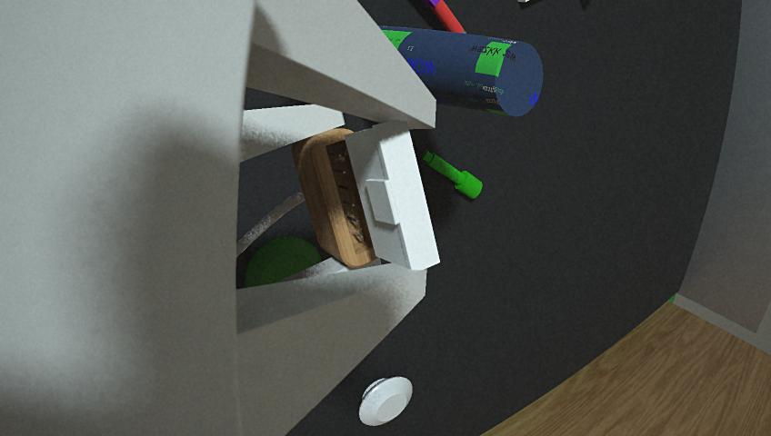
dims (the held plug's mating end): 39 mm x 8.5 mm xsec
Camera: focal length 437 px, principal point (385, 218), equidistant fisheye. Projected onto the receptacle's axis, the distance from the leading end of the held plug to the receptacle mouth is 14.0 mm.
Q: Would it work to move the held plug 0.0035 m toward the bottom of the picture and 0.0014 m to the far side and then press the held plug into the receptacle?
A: Not yet. Tilt the held plug's back end 4 deg toward the bottom of the picture and 6 deg to the far side, pivoting on its leading end. Turn it 3 deg counterclockwise, as seen from its back end. Then make that move, and slide it straight in.
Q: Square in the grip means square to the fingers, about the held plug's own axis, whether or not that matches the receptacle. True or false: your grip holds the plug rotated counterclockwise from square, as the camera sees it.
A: True
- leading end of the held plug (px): (371, 192)
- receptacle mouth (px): (352, 197)
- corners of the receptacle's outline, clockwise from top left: (325, 145), (350, 137), (378, 244), (355, 255)
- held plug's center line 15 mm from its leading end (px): (393, 195)
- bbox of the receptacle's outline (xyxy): [325, 137, 378, 255]
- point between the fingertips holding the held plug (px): (415, 196)
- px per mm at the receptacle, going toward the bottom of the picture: 2.9
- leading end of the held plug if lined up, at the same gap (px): (372, 204)
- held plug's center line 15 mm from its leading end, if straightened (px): (397, 200)
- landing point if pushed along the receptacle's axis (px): (352, 187)
